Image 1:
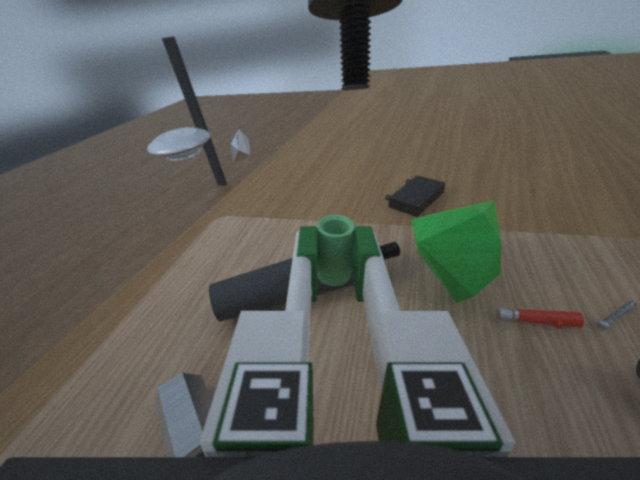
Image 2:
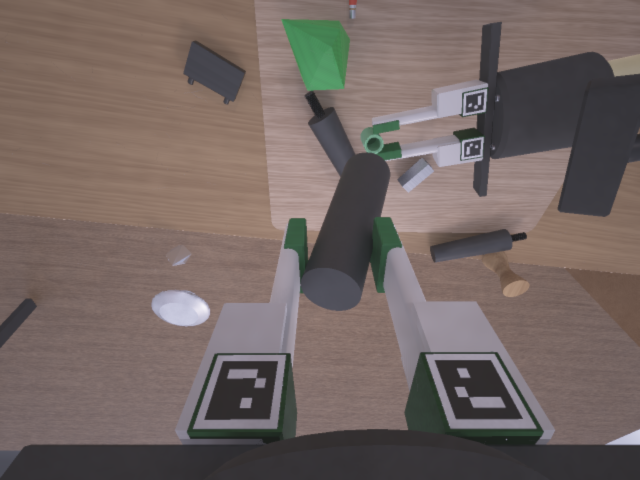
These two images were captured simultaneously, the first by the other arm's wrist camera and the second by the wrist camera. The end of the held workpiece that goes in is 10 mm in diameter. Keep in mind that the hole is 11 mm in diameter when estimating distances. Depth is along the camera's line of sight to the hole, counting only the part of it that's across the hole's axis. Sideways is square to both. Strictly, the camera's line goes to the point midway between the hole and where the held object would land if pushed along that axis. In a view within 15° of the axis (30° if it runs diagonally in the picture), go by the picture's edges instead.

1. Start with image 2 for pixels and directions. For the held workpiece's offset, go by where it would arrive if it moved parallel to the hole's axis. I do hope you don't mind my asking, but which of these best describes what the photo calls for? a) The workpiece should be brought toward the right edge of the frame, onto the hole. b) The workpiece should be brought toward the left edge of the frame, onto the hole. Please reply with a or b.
a
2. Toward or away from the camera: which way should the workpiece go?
Away from the camera
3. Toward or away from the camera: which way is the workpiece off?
Toward the camera
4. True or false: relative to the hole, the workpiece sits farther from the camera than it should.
False
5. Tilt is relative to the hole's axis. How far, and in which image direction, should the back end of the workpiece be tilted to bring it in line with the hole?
16° to the right
